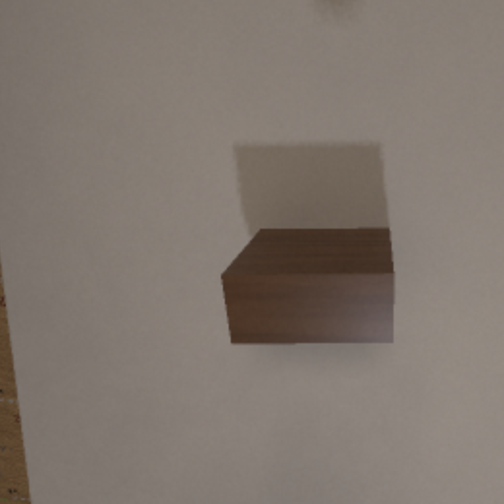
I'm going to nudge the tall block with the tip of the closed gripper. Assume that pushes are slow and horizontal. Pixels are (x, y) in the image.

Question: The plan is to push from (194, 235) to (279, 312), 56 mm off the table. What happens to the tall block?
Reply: It slides, and turns counterclockwise by about 25° (seen from above).
